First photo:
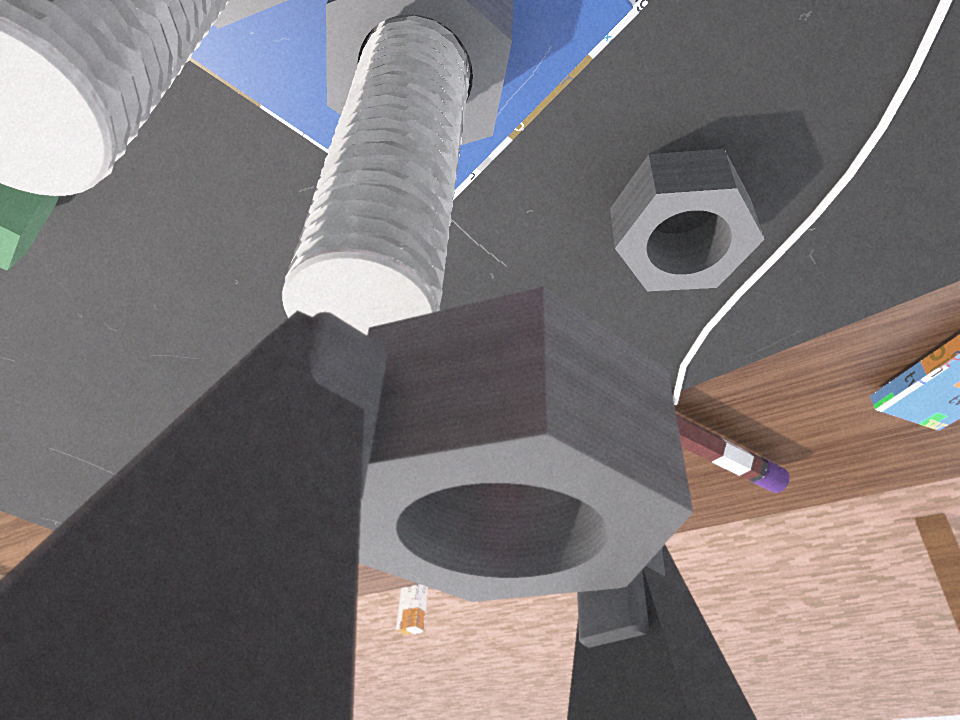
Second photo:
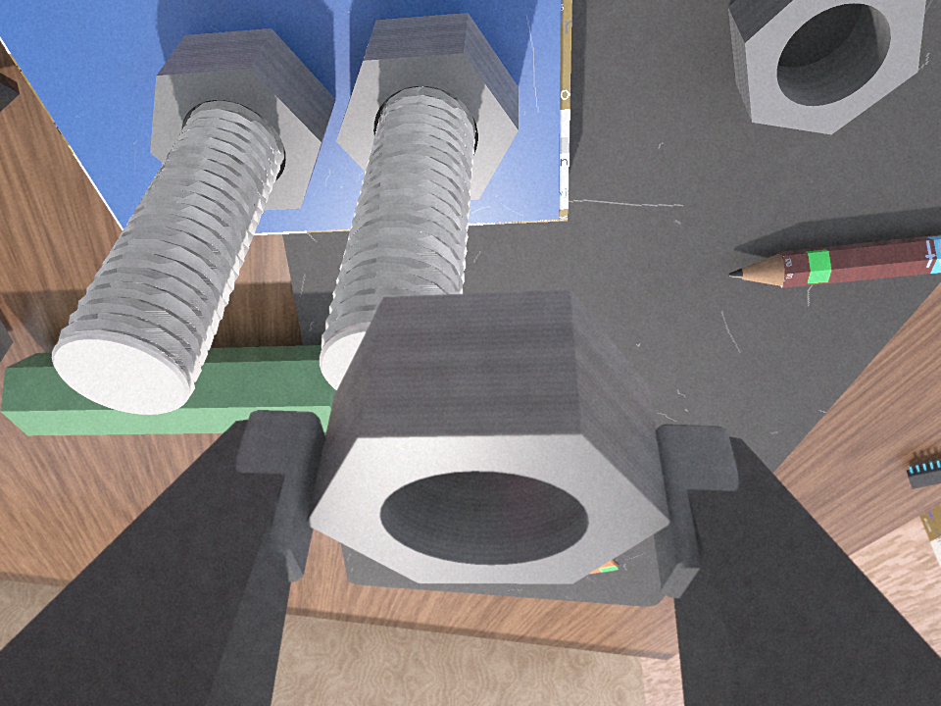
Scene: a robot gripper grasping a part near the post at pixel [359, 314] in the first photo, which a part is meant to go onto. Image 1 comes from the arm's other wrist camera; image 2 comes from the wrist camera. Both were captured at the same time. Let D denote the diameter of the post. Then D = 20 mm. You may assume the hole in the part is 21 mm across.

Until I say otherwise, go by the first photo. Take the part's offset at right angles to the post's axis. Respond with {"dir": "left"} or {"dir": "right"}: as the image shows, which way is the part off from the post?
{"dir": "right"}
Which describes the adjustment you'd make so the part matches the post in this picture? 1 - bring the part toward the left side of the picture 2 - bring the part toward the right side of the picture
1
